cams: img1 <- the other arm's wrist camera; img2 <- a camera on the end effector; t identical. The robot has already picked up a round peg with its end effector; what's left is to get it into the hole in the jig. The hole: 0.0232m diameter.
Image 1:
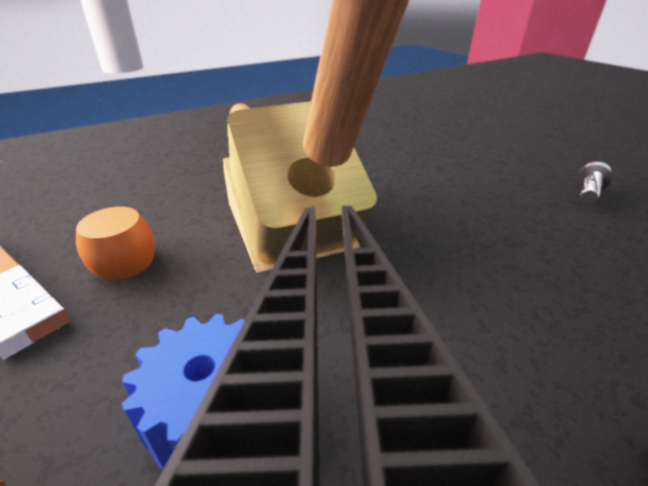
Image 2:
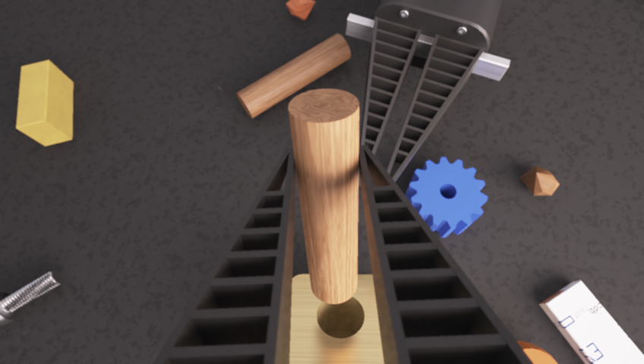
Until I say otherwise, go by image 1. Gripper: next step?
Move the round peg 3.7 mm left and 1.0 mm away from the camera. Then slide it straight in.
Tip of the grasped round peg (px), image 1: [327, 147]
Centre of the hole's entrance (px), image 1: [311, 176]
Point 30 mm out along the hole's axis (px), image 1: [322, 130]
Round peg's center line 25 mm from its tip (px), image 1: [341, 100]
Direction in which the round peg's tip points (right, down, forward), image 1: [-0.19, 0.46, 0.87]
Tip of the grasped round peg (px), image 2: [333, 283]
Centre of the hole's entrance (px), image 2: [340, 314]
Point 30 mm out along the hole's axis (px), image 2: [339, 278]
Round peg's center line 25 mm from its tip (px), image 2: [331, 246]
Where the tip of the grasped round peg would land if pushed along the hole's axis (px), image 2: [335, 309]
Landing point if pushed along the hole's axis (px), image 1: [318, 180]
